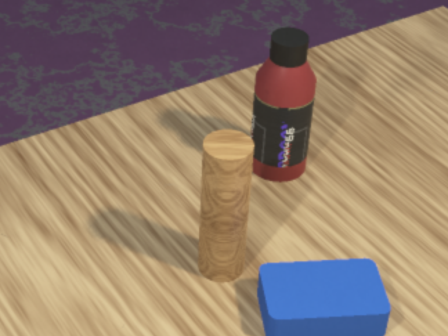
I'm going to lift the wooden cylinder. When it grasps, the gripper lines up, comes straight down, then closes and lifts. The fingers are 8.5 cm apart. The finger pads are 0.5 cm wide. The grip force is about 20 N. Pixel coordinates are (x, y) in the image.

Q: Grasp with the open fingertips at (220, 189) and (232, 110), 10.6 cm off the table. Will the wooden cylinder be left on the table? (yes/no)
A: no
